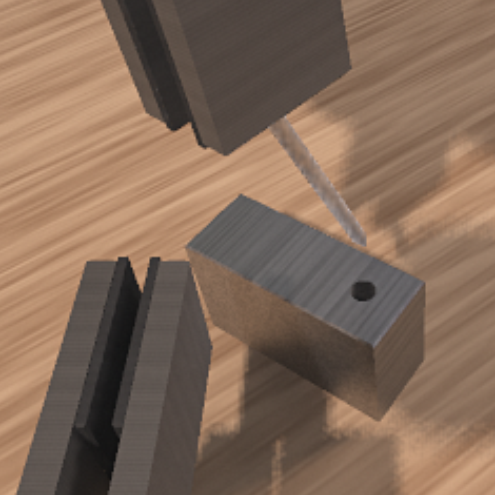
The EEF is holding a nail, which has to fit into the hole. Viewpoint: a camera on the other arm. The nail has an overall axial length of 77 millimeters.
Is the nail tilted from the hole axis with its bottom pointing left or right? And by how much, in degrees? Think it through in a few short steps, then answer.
Bottom at (365, 245)
30 mm back along its center line: (305, 162)
If it were straight, that would be at (354, 113)
The difference has a component of 52.7 px left
At about 6.85 px/mm, that's 52.7 / 6.85 = 7.7 mm
Its top leans asin(7.7 / 30) = 15° that way, so its bottom points right
Final answer: 15° right
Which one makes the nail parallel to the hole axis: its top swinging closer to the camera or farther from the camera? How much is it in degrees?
15° farther
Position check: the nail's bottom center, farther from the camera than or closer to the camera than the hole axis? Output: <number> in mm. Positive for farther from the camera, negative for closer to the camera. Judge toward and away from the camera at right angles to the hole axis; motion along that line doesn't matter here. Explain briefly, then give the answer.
Bottom at (365, 245), hole at (363, 290)
Gap along the axis ≈ 8.6 mm
Pushed straight in, it lands at (367, 275)
Its miss has a component of 15.0 px farther from the camera
Scale that way ≈ 4.2 px/mm
Offset = 15.0 / 4.2 = 3.6 mm
Final answer: 3.6
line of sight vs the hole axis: 37°
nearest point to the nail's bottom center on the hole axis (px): (360, 261)
